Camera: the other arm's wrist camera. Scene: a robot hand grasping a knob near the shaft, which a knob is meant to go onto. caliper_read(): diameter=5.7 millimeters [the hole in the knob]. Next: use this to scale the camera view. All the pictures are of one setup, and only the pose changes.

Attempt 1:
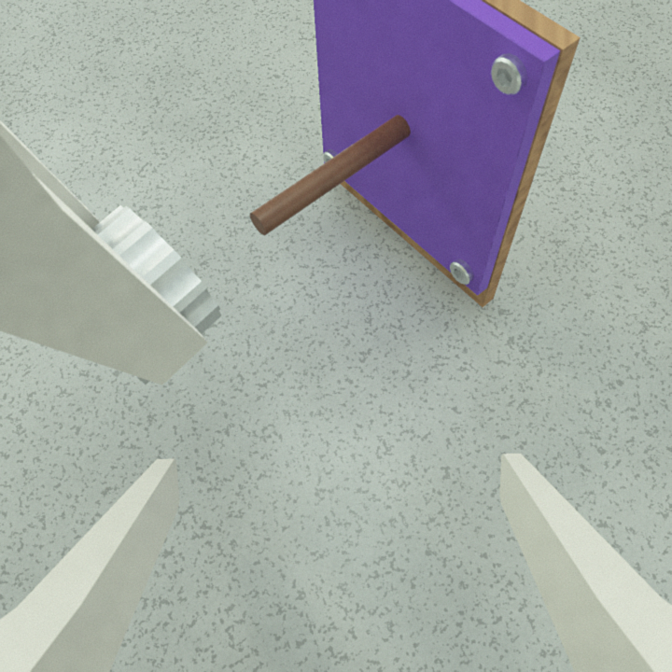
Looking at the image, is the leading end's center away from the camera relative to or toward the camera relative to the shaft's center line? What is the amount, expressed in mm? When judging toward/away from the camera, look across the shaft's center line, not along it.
away, 1 mm

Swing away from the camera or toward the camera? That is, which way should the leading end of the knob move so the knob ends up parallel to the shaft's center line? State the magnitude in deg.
away, 2.5°

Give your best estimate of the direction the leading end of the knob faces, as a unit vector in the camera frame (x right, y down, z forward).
[0.70, -0.68, 0.22]

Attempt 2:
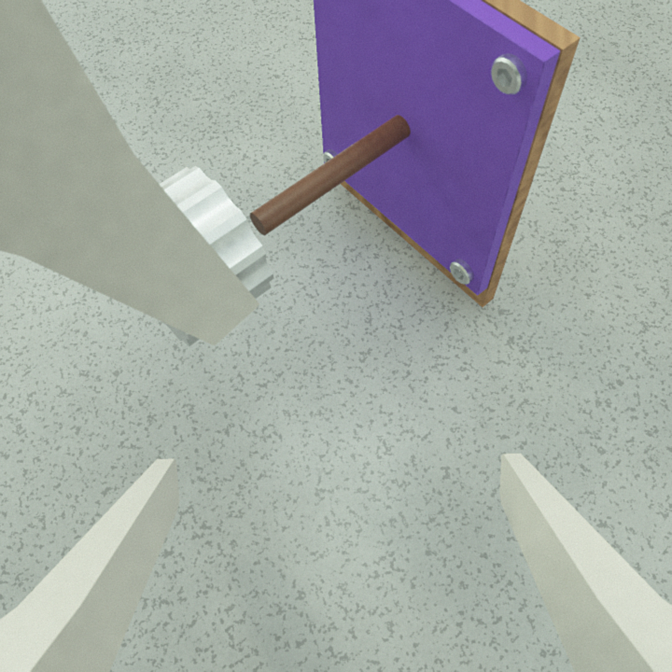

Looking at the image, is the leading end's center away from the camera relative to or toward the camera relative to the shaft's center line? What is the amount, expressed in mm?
toward, 2 mm

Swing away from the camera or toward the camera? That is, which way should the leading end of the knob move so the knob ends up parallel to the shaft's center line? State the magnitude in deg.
0.0°

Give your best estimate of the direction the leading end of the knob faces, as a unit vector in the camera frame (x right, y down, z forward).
[0.76, -0.59, 0.29]

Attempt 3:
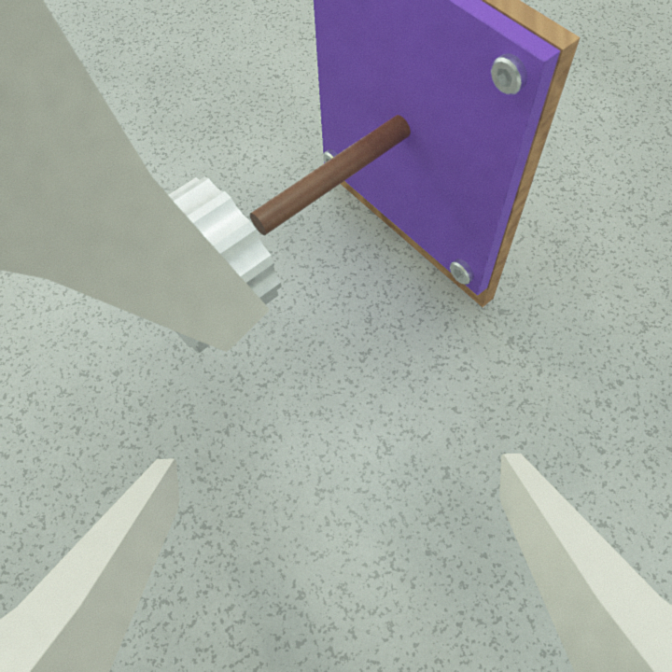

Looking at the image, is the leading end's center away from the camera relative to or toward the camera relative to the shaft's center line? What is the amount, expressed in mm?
0 mm

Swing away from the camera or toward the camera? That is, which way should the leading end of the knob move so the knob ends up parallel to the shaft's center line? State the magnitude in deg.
0.0°

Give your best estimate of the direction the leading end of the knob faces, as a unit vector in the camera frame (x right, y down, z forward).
[0.76, -0.59, 0.29]

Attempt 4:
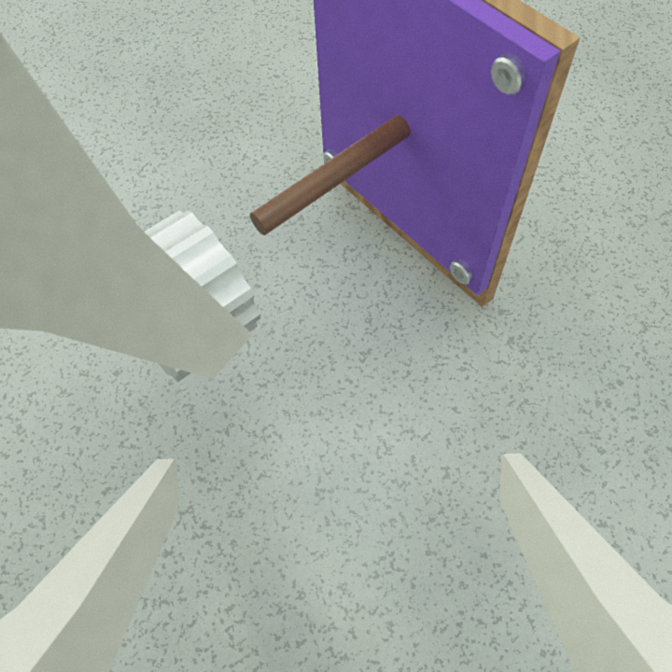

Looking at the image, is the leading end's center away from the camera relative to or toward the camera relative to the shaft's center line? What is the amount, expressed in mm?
away, 5 mm

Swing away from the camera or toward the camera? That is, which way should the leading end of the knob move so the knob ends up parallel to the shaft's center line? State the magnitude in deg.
toward, 2.3°

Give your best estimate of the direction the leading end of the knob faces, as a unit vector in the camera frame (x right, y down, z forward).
[0.76, -0.56, 0.33]

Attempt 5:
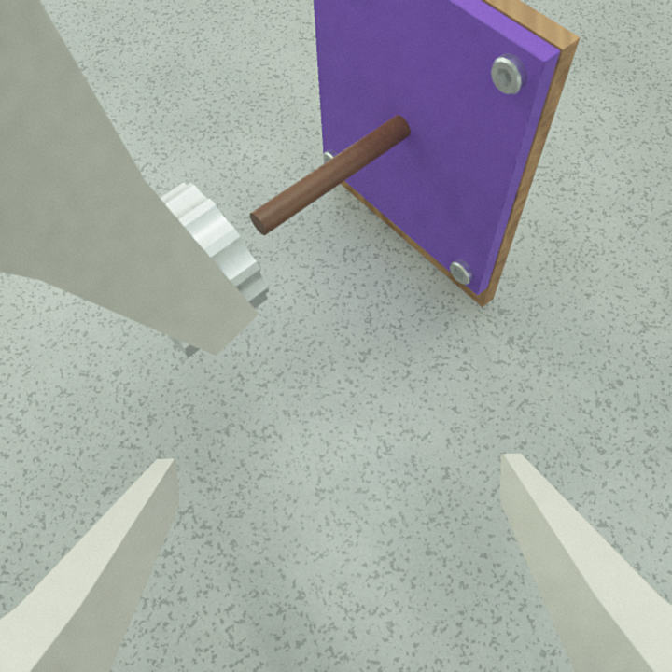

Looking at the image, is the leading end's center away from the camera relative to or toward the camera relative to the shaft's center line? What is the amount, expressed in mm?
away, 1 mm

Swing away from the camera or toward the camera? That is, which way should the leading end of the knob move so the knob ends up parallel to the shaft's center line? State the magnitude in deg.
away, 2.7°

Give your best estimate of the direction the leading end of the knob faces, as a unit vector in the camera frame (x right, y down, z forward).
[0.76, -0.60, 0.24]

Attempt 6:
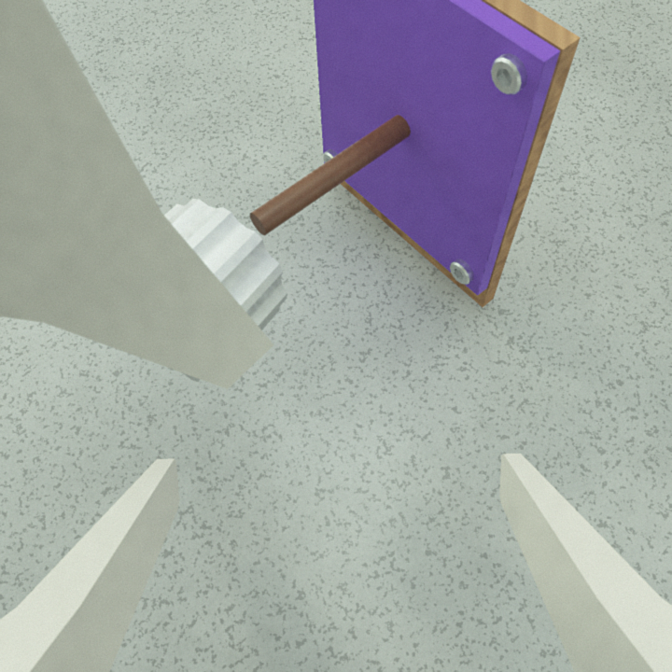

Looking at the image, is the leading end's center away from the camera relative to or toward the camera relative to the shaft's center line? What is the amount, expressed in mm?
toward, 3 mm

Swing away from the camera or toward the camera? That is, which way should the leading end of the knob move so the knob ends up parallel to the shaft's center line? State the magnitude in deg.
toward, 17.2°

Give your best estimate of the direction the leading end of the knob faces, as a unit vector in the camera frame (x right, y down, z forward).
[0.53, -0.67, 0.52]

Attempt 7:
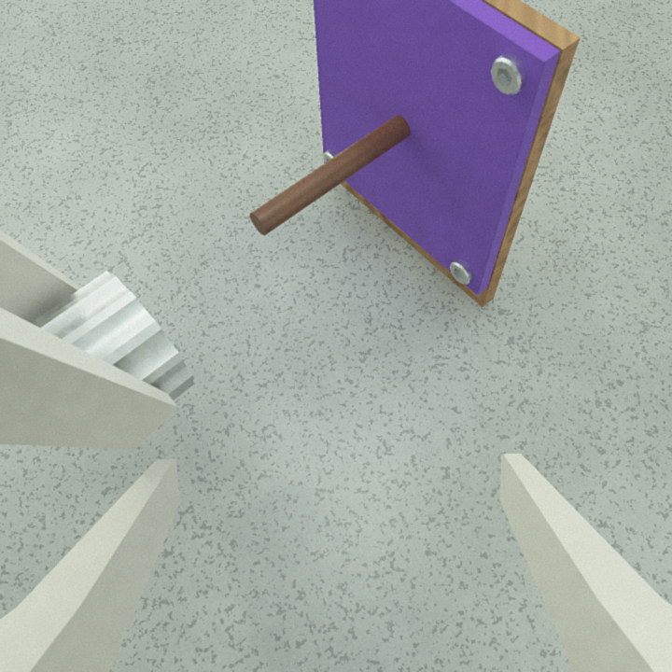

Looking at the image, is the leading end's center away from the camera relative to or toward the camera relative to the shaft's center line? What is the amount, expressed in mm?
away, 7 mm

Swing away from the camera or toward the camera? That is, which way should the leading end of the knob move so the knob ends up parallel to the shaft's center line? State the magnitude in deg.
toward, 0.7°

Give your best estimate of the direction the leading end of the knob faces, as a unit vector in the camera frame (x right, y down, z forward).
[0.74, -0.60, 0.30]

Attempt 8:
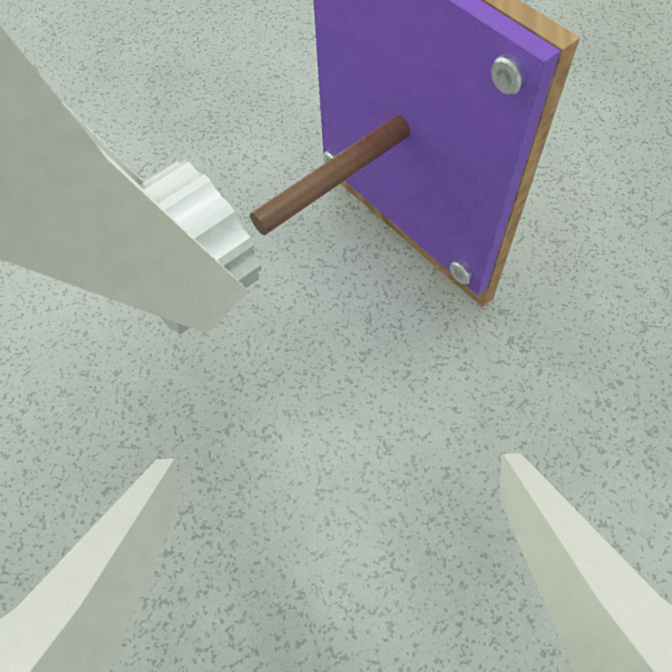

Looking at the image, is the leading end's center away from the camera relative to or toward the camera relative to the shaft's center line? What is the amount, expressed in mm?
away, 3 mm

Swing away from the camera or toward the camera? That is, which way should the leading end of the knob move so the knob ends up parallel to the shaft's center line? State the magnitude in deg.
0.0°

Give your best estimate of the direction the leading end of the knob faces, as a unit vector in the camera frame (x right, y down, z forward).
[0.76, -0.59, 0.29]
